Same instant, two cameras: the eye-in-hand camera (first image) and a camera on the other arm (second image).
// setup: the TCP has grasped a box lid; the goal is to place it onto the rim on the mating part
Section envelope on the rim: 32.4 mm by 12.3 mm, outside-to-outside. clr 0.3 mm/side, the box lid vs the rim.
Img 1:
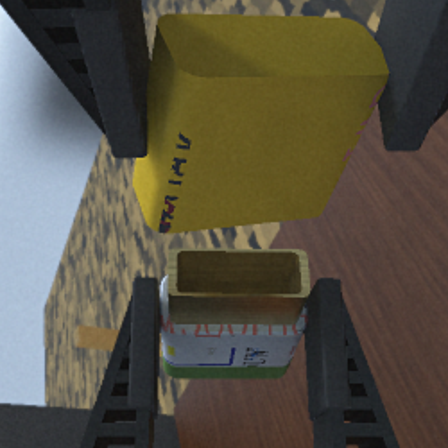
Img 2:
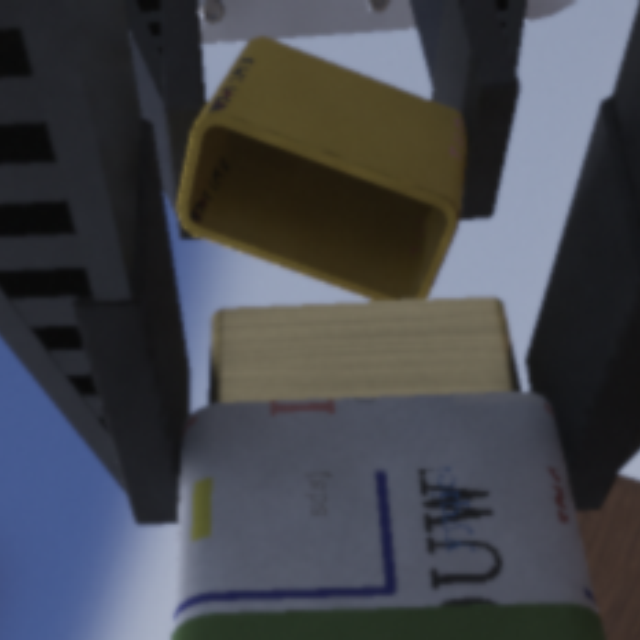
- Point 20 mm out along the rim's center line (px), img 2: x=346, y=238

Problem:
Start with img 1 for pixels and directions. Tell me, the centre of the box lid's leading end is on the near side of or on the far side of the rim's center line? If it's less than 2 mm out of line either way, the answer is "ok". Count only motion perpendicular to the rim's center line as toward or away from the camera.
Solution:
ok

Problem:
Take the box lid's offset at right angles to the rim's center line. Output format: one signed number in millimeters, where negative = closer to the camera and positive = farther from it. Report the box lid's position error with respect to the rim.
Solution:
1.6
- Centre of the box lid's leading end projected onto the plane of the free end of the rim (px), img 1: x=222, y=263

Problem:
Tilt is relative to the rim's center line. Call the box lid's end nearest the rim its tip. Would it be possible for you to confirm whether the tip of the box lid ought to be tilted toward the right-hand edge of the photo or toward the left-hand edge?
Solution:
It ought to be tilted toward the right-hand edge.

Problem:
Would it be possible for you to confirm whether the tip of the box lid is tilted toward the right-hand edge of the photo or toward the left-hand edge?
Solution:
It is tilted toward the left-hand edge.
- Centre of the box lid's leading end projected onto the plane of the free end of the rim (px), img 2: x=323, y=364

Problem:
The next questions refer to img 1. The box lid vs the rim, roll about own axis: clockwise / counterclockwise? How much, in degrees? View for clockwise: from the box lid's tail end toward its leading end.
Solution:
17.1° counterclockwise

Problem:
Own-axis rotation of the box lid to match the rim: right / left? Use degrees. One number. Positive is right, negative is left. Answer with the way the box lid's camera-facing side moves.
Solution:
-17.1
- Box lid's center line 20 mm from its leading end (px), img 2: x=334, y=160
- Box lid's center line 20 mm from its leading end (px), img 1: x=258, y=109

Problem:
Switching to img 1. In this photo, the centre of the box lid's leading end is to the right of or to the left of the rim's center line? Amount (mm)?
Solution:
3.9 mm left

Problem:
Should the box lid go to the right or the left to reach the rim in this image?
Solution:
The right
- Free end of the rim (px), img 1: x=238, y=272
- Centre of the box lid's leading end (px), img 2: x=315, y=217
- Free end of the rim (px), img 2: x=355, y=348
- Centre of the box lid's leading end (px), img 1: x=230, y=195
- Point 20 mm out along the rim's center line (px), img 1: x=246, y=226
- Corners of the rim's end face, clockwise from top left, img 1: x=168, y=247, x=307, y=249, x=311, y=297, x=167, y=295

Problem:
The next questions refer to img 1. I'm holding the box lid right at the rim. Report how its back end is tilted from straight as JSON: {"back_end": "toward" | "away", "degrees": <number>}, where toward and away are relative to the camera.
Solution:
{"back_end": "away", "degrees": 13.1}

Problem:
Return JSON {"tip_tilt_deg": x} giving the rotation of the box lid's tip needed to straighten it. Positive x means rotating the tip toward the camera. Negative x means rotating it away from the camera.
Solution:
{"tip_tilt_deg": -13.1}

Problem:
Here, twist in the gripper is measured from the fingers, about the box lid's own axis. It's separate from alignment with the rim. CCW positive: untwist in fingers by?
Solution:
-18.2°

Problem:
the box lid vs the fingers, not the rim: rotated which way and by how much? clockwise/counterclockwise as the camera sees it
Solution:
counterclockwise, 18.2°
